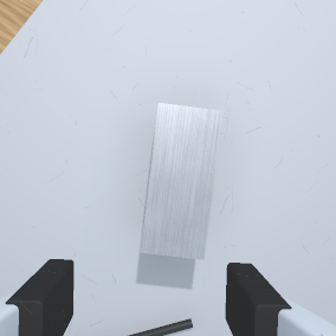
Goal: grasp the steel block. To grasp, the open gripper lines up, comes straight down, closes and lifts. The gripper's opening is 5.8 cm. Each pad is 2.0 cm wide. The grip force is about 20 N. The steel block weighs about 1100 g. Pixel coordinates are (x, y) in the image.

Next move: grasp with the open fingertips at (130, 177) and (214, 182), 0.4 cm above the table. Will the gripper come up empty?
No.
